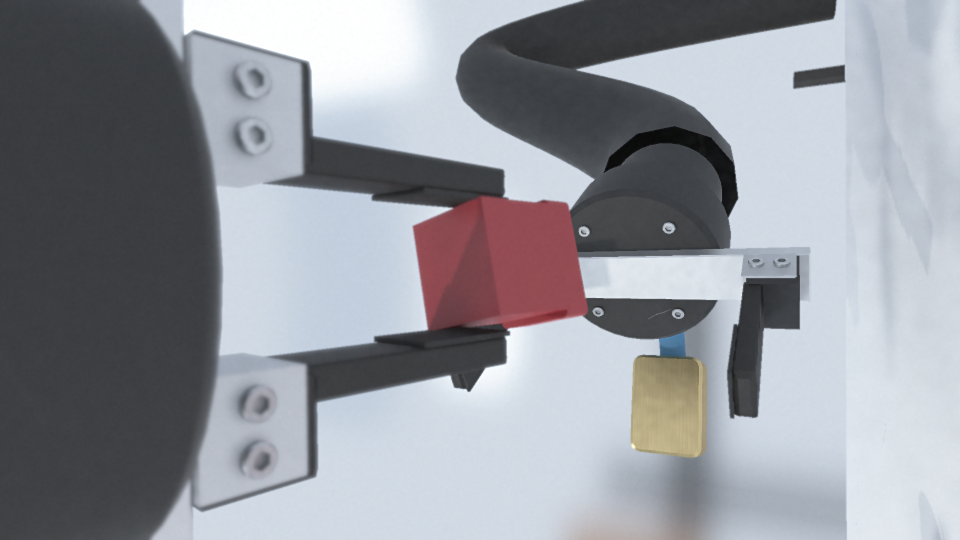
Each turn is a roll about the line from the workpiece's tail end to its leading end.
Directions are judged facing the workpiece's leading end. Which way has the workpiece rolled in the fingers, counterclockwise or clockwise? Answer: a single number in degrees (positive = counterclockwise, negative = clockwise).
-12
